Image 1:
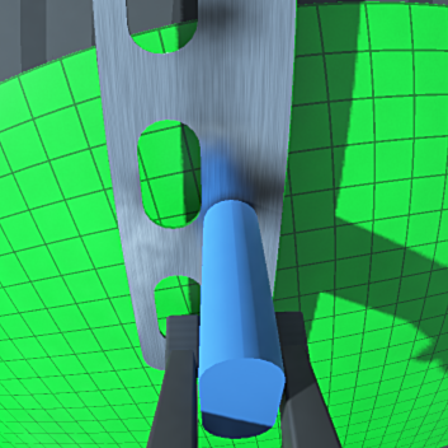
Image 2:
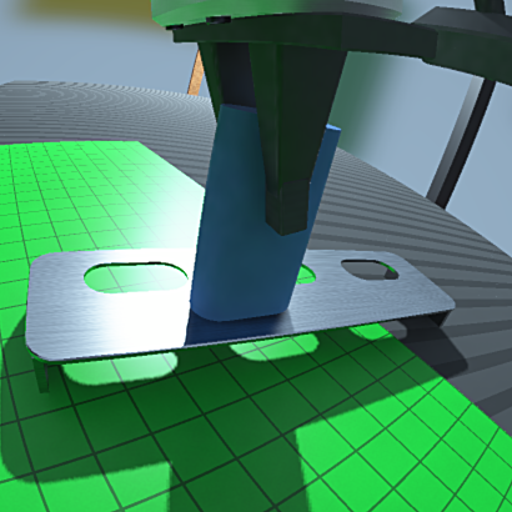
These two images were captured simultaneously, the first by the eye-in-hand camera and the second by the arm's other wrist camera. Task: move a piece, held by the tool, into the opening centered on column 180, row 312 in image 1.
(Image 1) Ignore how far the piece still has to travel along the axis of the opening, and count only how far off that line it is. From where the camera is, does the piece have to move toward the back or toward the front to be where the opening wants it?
back
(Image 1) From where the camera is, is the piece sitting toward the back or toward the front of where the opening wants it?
front
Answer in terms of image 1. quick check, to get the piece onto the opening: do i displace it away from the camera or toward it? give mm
away from the camera, 33 mm
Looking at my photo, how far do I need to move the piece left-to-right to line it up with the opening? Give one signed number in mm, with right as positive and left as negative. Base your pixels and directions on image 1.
-20 mm
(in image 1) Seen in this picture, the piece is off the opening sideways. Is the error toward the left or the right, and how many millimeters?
Toward the right, 20 mm
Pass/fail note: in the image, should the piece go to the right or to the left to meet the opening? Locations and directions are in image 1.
To the left
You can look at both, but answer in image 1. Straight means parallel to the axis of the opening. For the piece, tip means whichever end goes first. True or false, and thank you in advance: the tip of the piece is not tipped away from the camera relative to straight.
True
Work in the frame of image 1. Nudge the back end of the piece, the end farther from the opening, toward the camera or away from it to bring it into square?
Toward the camera
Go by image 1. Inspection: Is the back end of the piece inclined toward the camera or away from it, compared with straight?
The back end is inclined 2° away from the camera.
